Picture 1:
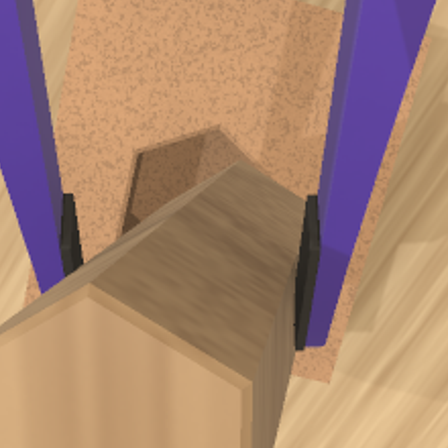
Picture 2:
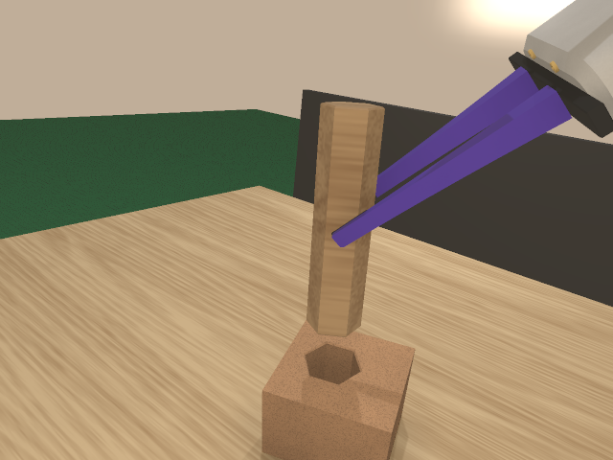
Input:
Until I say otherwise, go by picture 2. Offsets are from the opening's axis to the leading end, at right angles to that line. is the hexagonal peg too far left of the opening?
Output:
yes
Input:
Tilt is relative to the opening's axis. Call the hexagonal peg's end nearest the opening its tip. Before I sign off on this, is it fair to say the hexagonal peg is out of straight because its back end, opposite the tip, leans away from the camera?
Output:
Yes
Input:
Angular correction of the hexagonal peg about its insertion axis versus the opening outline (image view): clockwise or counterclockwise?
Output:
clockwise
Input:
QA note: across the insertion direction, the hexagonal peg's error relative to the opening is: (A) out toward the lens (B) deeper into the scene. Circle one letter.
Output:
A
